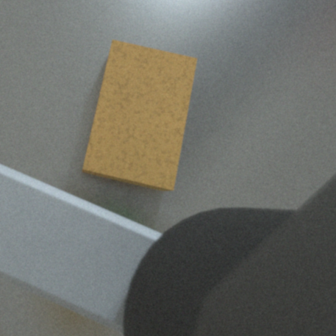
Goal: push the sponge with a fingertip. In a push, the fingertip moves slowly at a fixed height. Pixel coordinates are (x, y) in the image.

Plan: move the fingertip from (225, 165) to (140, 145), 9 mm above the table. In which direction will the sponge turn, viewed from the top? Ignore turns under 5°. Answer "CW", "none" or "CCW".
CW
